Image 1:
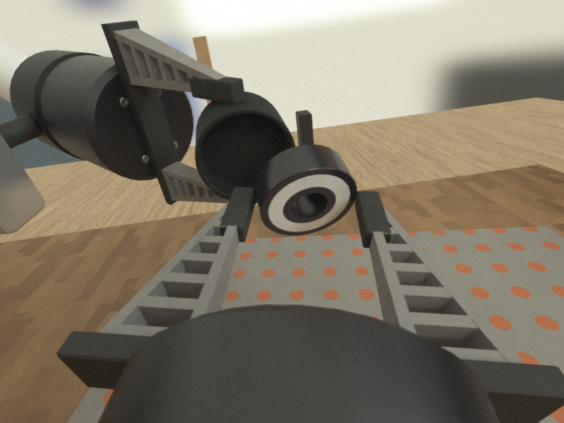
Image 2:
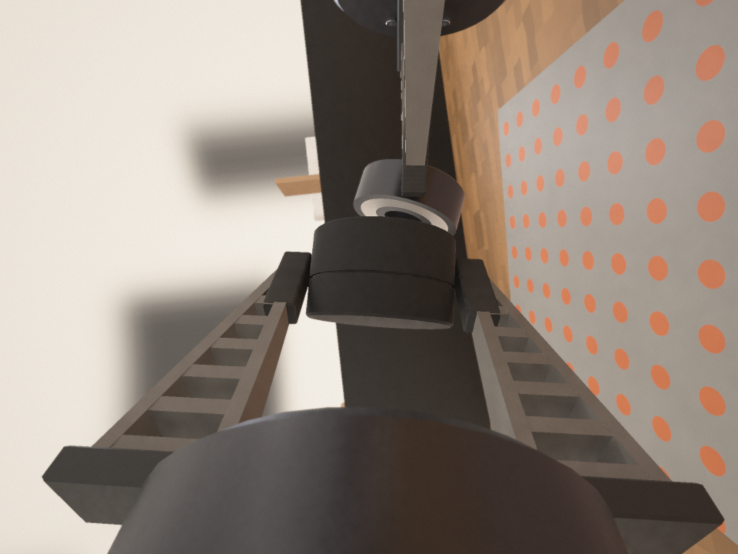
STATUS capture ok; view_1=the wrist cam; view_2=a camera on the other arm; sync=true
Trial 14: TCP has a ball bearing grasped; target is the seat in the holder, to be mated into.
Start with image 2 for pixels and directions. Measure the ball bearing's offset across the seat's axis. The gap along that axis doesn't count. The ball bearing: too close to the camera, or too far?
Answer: Too far
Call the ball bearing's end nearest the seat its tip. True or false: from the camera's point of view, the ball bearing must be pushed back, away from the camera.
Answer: False
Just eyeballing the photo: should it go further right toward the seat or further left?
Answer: It should go further left.
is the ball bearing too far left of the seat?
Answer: no
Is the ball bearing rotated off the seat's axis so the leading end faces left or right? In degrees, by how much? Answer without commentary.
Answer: left, 12°
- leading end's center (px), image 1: (300, 182)
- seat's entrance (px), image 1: (247, 160)
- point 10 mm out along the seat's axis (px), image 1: (250, 170)
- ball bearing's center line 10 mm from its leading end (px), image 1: (306, 199)
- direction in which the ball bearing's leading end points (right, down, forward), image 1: [-0.22, -0.75, 0.62]
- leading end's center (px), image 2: (403, 219)
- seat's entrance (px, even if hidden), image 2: (384, 240)
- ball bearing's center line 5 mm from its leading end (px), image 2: (407, 207)
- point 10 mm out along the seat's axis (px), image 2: (386, 211)
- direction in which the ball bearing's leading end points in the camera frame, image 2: [-0.28, 0.94, -0.17]
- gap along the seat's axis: 15.0 mm
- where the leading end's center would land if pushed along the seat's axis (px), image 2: (401, 256)
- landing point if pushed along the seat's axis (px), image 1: (292, 166)
